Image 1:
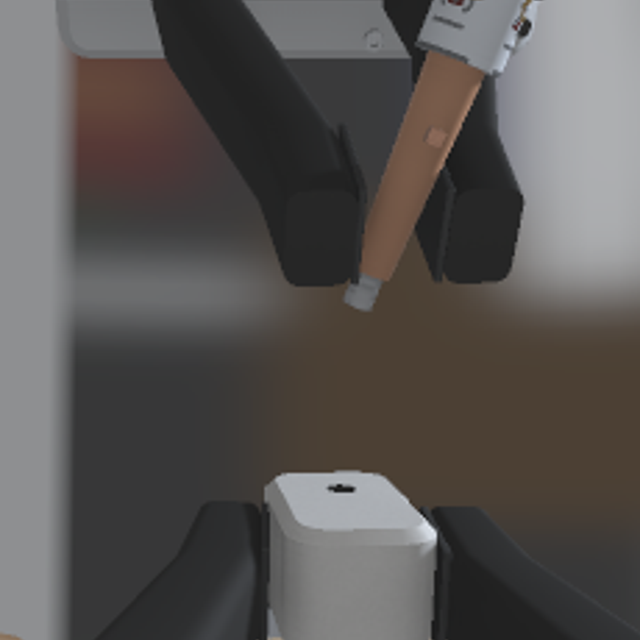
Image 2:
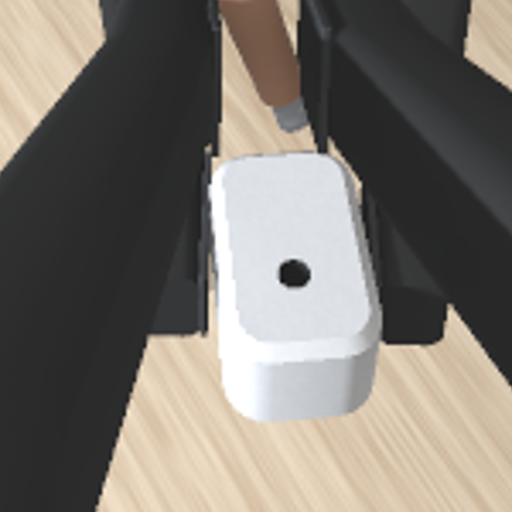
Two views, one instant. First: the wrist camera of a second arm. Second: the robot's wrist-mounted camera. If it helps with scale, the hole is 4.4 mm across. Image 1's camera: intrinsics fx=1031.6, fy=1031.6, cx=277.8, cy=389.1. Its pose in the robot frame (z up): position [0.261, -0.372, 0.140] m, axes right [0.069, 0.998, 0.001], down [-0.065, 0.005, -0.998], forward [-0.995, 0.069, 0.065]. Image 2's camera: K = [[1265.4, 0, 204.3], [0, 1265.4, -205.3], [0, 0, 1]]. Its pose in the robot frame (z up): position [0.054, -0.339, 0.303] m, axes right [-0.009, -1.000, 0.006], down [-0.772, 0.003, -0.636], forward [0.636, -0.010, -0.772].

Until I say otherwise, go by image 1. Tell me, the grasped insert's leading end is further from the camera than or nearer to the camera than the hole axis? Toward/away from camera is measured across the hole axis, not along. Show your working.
Image 1: leading end at (356, 305), hole at (341, 488)
Image 2: leading end at (294, 120), hole at (294, 274)
Let g be the gap along the axis, d the offset away from image 1's camera, and s the offset to the right in image 1
s ≈ 1.1 mm
In image 1 it looks 25.3 mm out along the axis: 0.96 g + 0.27 d = 25.3
In image 2 it looks 17.1 mm out along the axis: 0.54 g - 0.84 d + 0.01 s = 17.1
Solving: g = 27.2 mm, d = -2.9 mm
Answer: nearer

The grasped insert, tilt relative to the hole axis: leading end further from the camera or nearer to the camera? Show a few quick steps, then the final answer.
If it were straight, the grasped insert would be seen about 85° from end-on
It's seen about 78° from end-on
Its rear end leans 85 - 78 = 7° nearer to the camera, so its leading end points further from the camera
Answer: further

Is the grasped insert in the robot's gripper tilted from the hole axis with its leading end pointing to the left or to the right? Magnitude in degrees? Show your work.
Leading end at (356, 305)
30 mm back along its center line: (444, 94)
If it were straight, that would be at (365, 79)
The difference has a component of 78.0 px to the right
At about 7.67 px/mm, that's 78.0 / 7.67 = 10.2 mm
Its rear end leans asin(10.2 / 30) = 20° that way, so its leading end points to the left
Answer: left, 20°
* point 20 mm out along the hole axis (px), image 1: (346, 352)
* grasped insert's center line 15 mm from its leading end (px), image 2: (256, 24)
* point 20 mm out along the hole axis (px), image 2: (300, 178)
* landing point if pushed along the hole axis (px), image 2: (287, 253)
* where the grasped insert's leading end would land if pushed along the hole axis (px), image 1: (349, 494)

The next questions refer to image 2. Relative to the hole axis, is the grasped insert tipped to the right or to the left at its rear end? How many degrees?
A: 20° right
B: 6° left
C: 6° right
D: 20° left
D
